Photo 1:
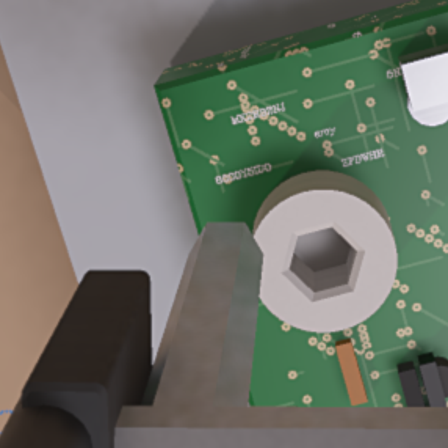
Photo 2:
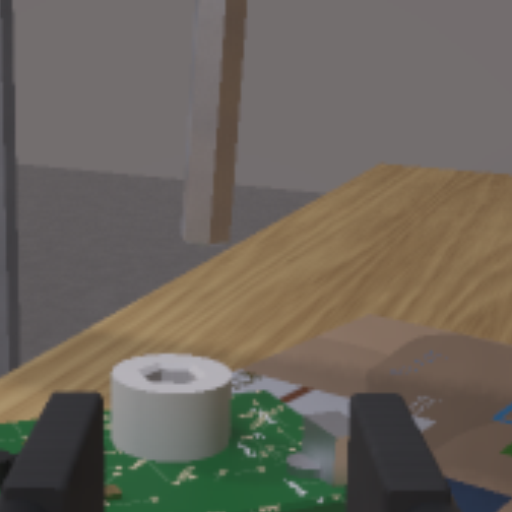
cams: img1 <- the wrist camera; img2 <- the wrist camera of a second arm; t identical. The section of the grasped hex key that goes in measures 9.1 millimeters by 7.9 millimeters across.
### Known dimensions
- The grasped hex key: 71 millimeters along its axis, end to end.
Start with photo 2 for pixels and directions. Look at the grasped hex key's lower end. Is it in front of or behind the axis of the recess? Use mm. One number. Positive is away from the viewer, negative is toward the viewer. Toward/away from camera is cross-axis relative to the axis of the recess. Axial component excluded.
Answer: 13
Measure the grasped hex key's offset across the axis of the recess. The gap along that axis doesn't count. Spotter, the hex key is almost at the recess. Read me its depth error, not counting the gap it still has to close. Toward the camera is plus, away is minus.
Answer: -13 mm
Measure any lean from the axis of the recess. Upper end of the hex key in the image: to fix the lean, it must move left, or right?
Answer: left
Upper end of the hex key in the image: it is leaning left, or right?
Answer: right
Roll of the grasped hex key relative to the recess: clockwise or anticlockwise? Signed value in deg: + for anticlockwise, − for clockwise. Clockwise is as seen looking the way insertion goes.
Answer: -16
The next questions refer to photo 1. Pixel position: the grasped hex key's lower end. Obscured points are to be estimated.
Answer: (226, 253)
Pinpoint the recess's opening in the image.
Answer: (323, 261)
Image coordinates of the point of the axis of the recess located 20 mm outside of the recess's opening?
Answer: (324, 307)
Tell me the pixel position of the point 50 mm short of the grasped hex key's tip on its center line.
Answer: (196, 391)
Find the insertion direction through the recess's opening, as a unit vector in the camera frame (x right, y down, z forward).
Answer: [0.01, -0.25, 0.97]
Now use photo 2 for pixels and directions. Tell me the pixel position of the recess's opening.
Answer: (172, 372)
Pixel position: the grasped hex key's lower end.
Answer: (205, 241)
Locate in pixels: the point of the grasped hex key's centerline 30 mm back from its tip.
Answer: (216, 64)
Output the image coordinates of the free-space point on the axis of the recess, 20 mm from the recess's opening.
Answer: (174, 256)
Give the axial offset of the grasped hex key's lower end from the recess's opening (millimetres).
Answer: 20 mm
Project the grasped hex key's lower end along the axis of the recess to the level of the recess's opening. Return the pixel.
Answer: (201, 350)
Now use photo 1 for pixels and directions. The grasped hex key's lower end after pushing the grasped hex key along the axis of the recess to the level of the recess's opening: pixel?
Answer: (234, 212)
